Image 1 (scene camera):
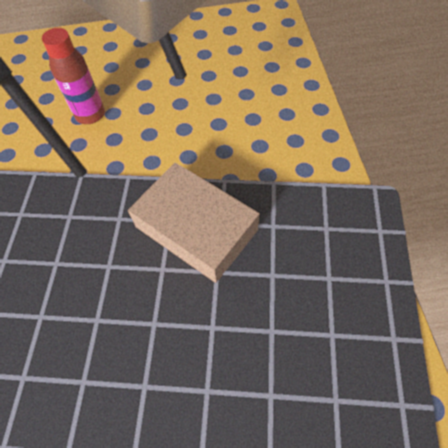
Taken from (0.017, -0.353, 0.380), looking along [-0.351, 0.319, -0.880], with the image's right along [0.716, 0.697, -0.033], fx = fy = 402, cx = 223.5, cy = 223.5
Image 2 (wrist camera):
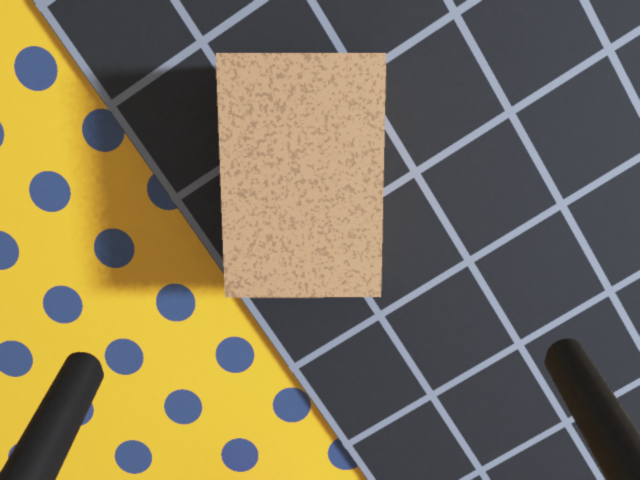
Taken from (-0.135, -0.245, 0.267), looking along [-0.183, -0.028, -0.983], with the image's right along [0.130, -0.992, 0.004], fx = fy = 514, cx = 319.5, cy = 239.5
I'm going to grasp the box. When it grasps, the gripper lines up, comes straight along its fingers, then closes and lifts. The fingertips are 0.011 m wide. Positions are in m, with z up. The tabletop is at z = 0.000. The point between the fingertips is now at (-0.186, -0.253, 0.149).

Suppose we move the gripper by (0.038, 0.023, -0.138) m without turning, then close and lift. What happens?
It's held firmly, and lifts cleanly.
